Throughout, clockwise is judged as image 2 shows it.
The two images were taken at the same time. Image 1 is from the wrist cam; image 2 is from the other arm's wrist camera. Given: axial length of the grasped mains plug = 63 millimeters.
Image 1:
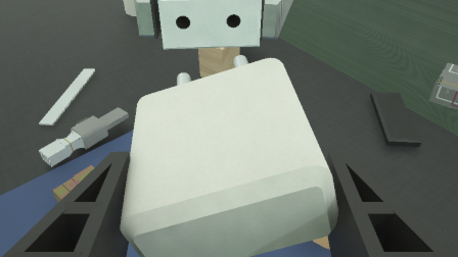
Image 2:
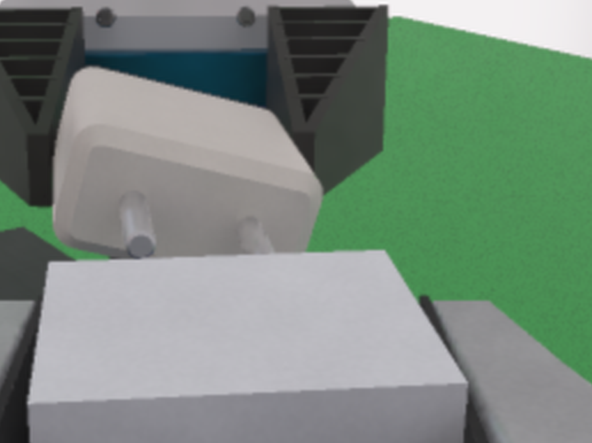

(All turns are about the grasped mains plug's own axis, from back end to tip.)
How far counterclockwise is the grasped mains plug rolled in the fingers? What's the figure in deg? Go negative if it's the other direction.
-16

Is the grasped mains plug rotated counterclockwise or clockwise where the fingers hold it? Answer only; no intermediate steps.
Clockwise
